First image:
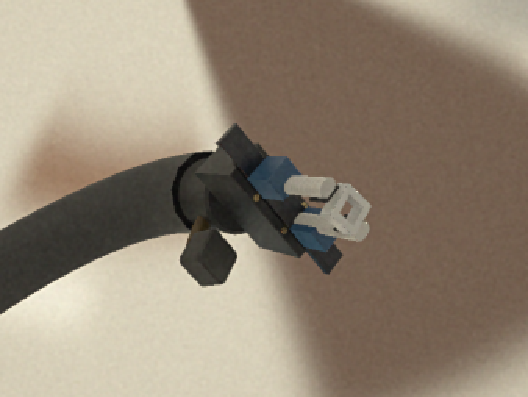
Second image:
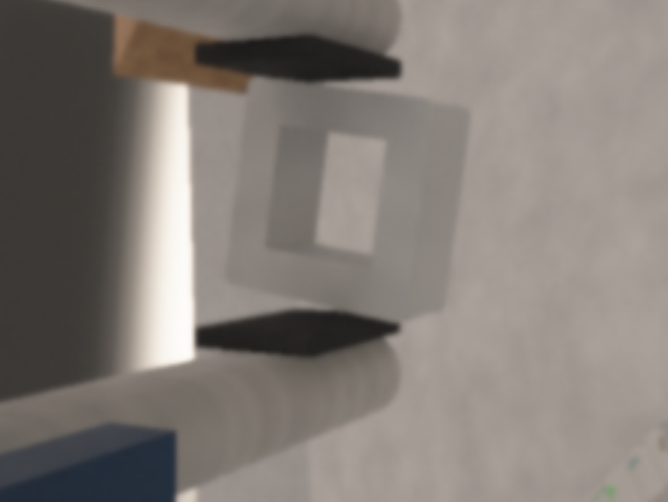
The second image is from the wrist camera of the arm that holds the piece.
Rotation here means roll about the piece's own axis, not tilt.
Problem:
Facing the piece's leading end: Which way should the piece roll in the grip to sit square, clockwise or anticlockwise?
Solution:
Clockwise
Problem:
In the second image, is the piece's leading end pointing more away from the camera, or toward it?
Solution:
Away
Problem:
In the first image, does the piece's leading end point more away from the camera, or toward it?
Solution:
Toward
